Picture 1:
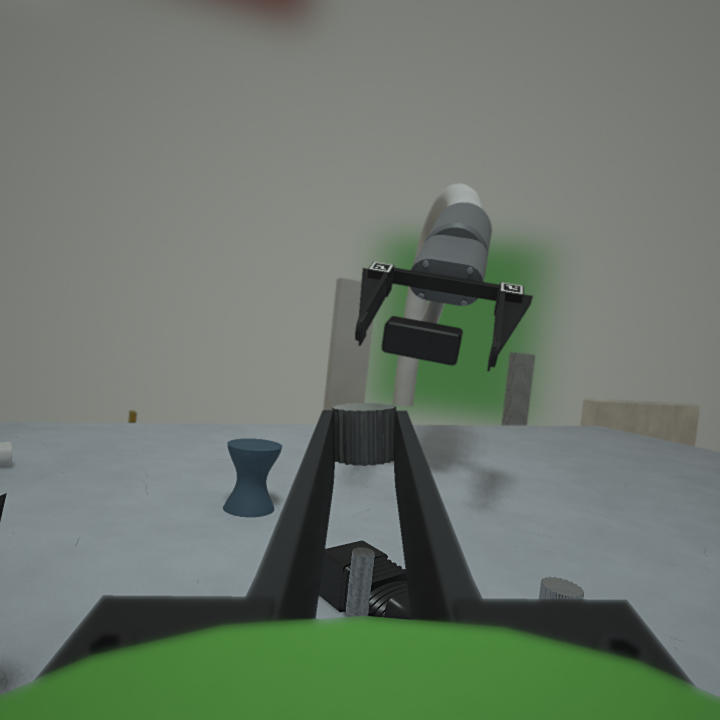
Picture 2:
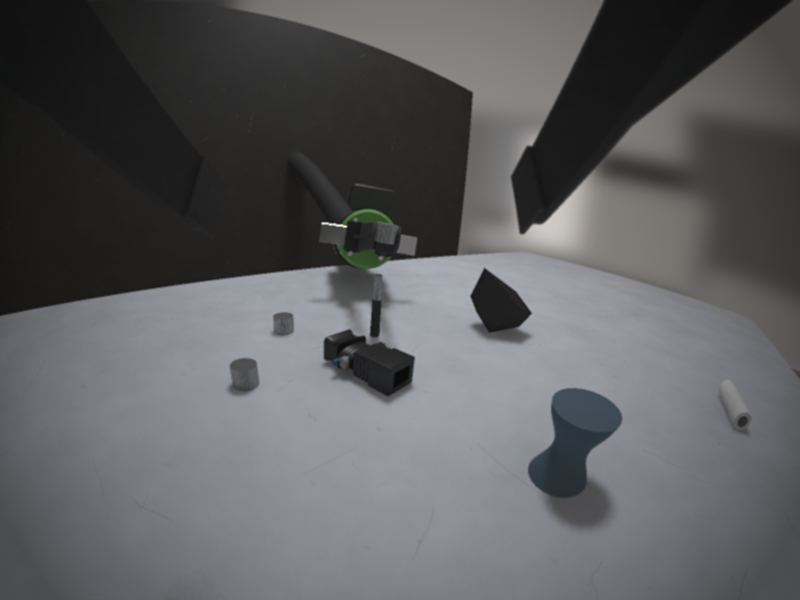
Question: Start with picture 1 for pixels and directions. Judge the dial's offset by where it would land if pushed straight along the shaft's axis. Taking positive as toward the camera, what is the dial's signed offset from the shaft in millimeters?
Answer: +1.2 mm

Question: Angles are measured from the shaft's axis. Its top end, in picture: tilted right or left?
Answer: left

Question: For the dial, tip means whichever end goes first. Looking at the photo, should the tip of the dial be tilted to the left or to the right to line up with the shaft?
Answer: To the left.

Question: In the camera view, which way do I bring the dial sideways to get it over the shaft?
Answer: To the right
